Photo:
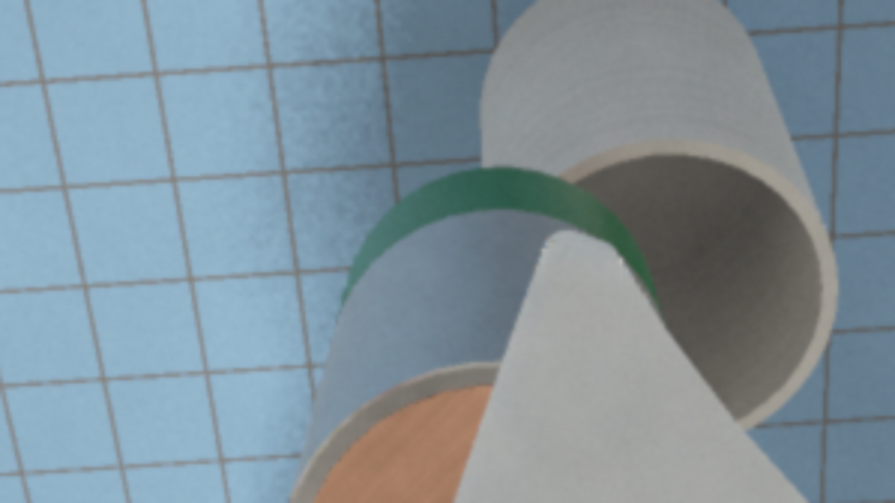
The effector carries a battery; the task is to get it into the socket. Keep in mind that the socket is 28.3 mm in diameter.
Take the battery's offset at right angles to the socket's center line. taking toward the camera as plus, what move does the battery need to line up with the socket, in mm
-5.7 mm

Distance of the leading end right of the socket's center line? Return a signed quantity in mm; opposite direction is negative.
-13.9

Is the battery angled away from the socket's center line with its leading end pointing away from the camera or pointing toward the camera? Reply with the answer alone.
Away

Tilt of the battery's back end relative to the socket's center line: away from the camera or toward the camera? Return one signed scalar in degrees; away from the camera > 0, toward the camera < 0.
-10

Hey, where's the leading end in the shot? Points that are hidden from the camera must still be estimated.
[499, 321]

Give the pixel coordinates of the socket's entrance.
[662, 304]

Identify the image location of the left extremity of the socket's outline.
[503, 325]

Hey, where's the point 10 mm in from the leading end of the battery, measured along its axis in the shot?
[499, 359]

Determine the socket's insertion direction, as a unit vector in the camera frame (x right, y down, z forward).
[-0.02, -0.55, 0.83]

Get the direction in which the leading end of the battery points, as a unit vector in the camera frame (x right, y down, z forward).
[0.00, -0.39, 0.92]

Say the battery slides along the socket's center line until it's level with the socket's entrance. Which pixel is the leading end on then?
[497, 267]
